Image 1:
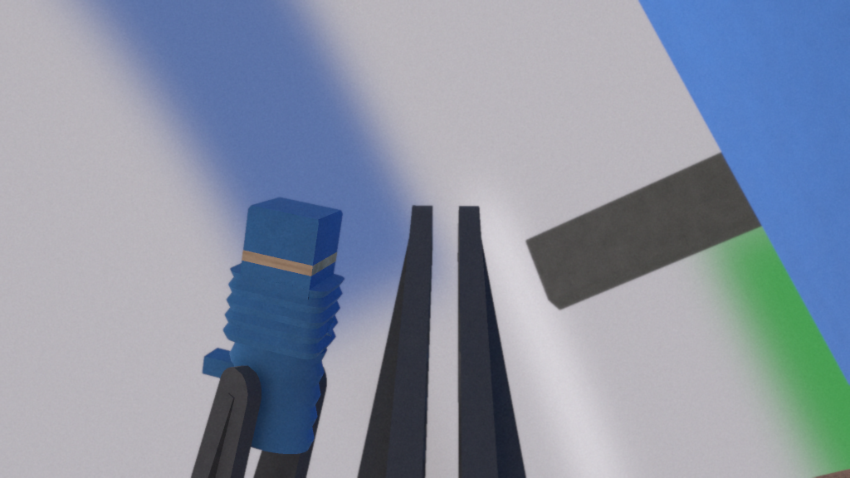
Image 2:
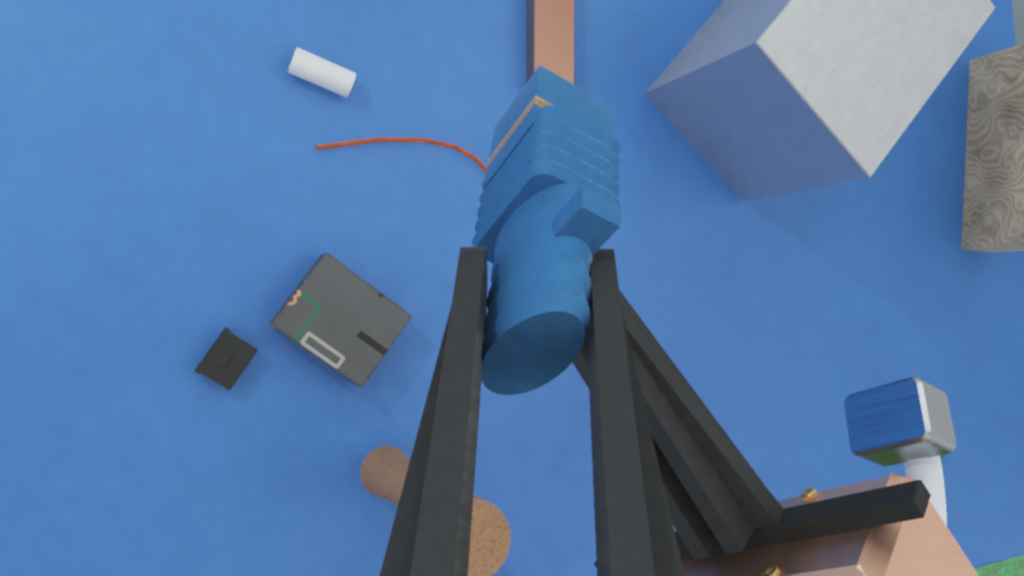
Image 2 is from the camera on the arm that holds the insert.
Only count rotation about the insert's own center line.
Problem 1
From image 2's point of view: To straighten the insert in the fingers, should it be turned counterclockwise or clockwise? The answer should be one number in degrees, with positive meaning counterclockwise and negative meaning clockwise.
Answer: 30.9
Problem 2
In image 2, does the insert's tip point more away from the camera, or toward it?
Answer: Away
